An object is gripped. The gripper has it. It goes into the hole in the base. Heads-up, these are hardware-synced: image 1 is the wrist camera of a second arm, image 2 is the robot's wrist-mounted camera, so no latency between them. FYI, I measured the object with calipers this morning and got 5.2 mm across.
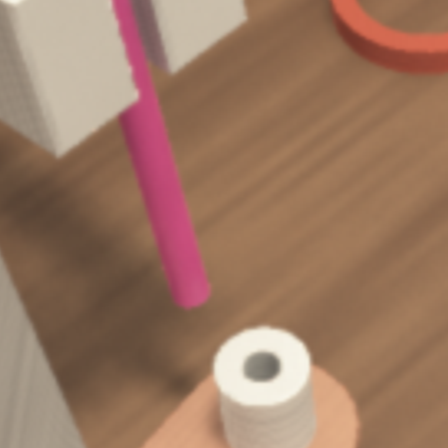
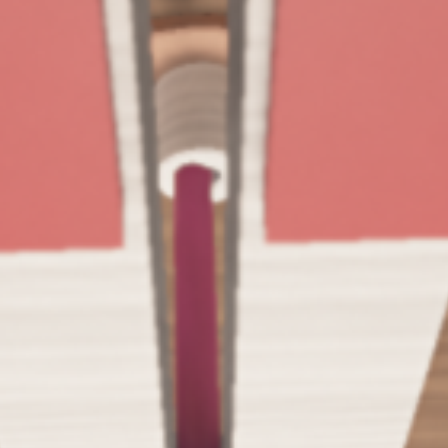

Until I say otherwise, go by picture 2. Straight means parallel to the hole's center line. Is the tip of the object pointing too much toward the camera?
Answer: No
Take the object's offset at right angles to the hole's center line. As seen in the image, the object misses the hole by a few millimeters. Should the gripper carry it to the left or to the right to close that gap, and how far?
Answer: To the right, 1.2 mm
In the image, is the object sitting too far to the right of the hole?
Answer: No
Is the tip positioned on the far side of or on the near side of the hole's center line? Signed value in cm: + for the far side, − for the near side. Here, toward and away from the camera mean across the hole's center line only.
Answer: -1.15
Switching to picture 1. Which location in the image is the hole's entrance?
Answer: (261, 364)
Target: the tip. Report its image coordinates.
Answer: (191, 293)
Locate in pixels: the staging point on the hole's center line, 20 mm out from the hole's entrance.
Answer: (248, 271)
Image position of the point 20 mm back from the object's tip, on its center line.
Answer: (159, 183)
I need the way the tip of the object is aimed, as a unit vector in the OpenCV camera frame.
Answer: [0.11, 0.59, 0.80]
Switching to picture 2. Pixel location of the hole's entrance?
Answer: (201, 178)
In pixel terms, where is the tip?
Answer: (192, 175)
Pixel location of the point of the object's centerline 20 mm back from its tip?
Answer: (195, 304)
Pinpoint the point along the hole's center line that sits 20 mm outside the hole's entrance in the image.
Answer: (204, 305)
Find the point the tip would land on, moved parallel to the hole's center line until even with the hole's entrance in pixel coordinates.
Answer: (191, 130)
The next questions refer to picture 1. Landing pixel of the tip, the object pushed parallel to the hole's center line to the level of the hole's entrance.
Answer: (197, 325)
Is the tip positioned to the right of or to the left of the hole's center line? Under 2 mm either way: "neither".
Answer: Left
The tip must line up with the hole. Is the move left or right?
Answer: Right
